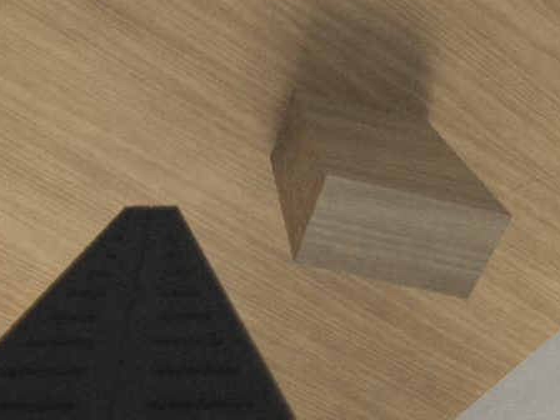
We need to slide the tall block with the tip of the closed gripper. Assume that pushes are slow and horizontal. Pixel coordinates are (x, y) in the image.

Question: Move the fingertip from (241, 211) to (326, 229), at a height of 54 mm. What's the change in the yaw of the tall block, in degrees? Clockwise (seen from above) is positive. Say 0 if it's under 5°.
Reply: -20

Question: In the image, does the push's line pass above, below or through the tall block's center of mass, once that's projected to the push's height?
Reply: Below it

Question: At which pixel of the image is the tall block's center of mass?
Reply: (370, 182)

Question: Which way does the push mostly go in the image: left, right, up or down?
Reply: right
